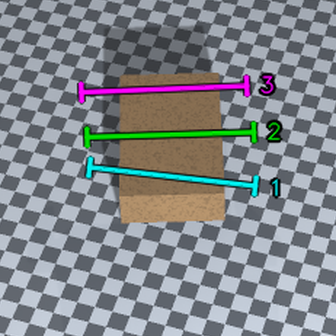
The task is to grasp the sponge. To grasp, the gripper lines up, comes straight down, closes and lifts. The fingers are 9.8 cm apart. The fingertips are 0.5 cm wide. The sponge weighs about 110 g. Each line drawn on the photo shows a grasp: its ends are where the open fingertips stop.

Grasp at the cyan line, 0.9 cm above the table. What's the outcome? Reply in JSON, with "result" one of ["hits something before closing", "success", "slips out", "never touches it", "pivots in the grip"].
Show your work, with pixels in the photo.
Open fingertips: (89, 167) and (255, 185)
Way in: clear.
The fingers overlap it by 1.7 cm from their tips.
Width at the pads: 6.0 cm
Once gripped, the pads press on it about 10° from head-on.
Weight: about 110 g
Center of mass: (171, 146), 1.9 cm horizontally from the middle of where it's gripped
The pads can hold that.
Answer: {"result": "success"}
